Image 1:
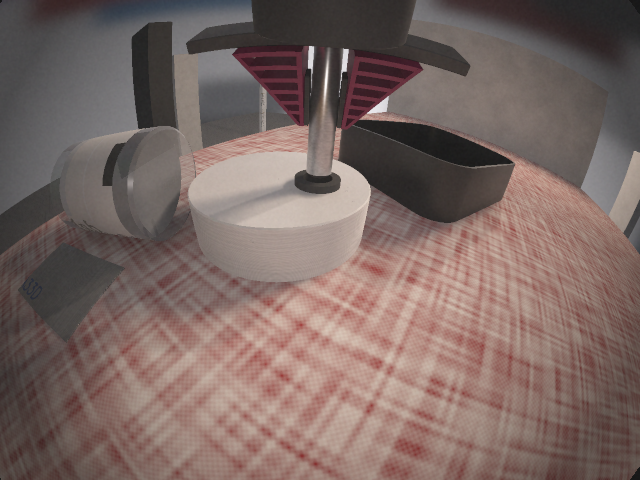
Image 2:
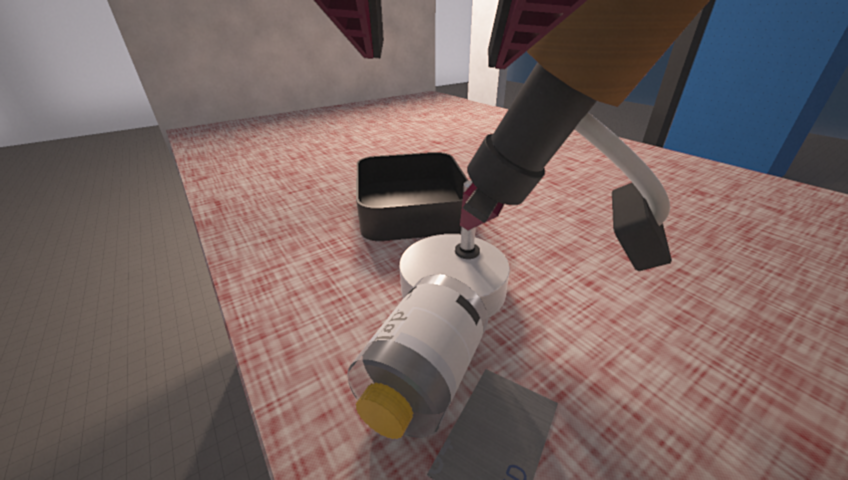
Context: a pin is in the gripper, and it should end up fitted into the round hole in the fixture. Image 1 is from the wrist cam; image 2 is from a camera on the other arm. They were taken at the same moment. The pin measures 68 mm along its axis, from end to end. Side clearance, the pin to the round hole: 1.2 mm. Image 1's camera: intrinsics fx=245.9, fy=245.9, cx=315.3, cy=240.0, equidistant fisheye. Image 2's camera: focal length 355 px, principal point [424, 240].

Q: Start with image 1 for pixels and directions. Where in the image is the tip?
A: [318, 174]
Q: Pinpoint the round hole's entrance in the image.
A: [317, 177]
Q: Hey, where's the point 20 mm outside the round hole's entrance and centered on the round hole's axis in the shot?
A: [320, 140]
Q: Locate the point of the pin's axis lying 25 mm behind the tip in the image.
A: [322, 128]
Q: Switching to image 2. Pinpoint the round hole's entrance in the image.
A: [467, 248]
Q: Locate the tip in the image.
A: [467, 247]
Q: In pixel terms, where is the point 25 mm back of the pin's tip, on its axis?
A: [468, 225]
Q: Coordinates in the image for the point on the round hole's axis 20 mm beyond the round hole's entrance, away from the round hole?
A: [468, 231]
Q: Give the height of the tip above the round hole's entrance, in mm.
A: 1.2
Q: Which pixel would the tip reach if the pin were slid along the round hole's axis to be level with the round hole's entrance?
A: [467, 248]
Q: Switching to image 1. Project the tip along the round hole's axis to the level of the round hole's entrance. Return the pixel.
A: [318, 176]
